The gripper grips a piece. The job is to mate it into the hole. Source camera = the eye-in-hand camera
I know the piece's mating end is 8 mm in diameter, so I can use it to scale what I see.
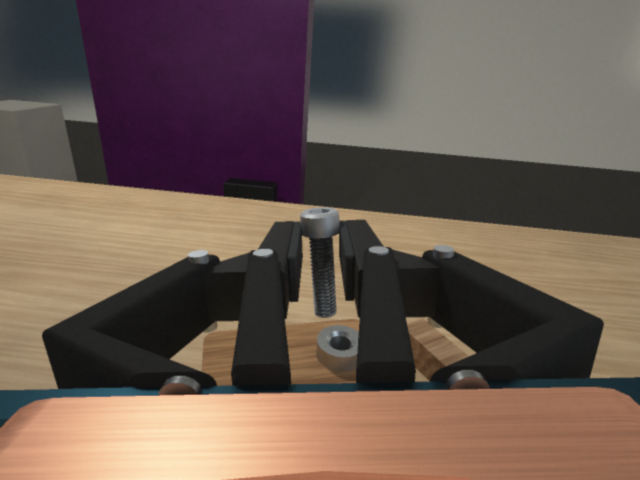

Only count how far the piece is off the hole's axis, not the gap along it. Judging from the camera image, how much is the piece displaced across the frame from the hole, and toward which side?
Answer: 6.6 mm toward the left
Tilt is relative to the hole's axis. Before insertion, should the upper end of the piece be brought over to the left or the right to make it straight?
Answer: right
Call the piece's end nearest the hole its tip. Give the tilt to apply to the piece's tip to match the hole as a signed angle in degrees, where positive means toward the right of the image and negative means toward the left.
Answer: -8°
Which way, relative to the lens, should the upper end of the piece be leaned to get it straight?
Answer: Toward the lens
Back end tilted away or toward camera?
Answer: away
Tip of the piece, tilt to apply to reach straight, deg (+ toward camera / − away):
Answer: -8°
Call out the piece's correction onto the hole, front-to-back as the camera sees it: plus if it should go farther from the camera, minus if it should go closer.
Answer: +7.6 mm
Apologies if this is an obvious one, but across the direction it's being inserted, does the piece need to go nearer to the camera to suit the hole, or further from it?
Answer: further
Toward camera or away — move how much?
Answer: 7.6 mm away from the camera.
